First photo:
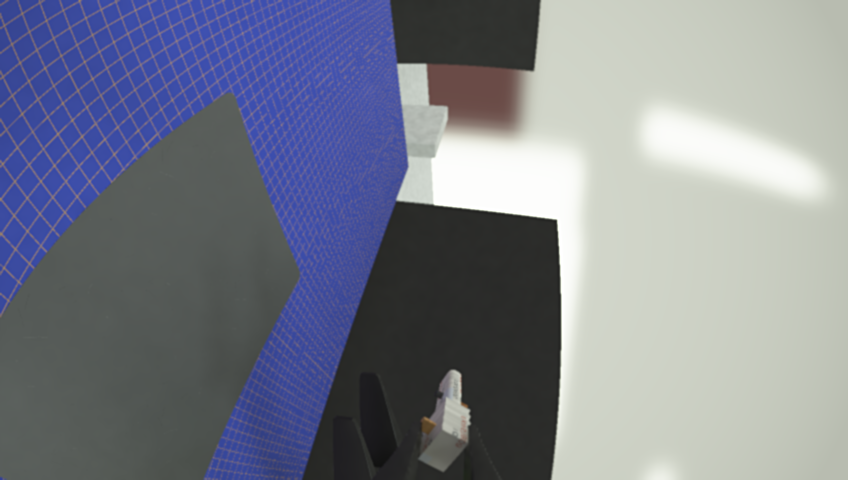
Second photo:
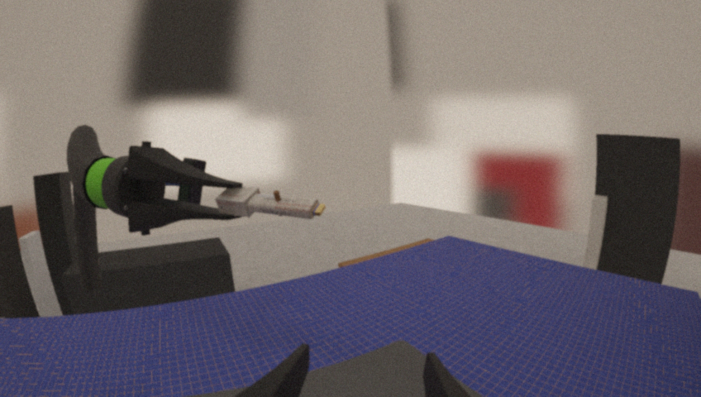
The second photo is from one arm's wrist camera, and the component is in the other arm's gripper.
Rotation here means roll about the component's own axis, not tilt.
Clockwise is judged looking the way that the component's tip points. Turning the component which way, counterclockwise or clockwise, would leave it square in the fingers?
counterclockwise

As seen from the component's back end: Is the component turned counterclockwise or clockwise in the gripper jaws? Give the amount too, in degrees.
clockwise, 29 degrees
